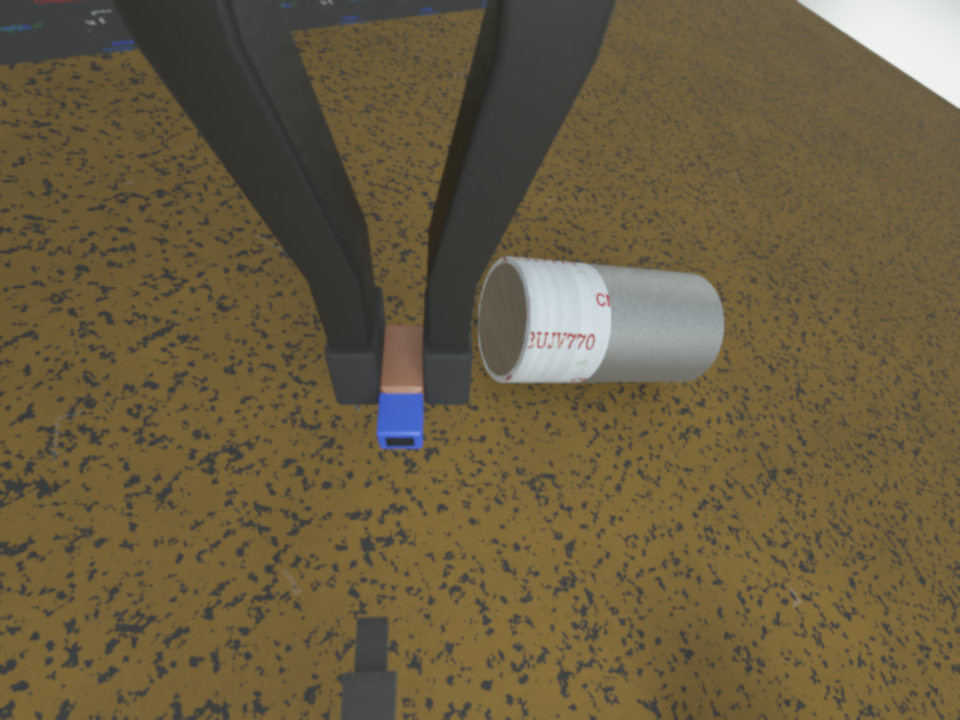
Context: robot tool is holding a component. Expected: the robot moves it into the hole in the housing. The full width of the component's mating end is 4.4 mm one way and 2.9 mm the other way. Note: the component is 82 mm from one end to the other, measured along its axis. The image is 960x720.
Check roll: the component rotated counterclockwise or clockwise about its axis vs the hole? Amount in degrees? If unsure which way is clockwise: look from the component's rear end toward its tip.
0.0°
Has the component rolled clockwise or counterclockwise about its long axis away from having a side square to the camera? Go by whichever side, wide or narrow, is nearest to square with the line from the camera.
counterclockwise
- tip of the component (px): [373, 618]
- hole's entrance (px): [400, 441]
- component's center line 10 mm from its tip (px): [369, 698]
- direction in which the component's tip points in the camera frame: [-0.05, -0.86, 0.51]
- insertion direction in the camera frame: [-0.03, -0.83, 0.55]
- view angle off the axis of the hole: 64.8°
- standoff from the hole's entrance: 28.1 mm
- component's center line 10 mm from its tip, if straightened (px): [367, 698]
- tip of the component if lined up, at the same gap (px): [390, 617]
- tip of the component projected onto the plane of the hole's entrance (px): [385, 442]
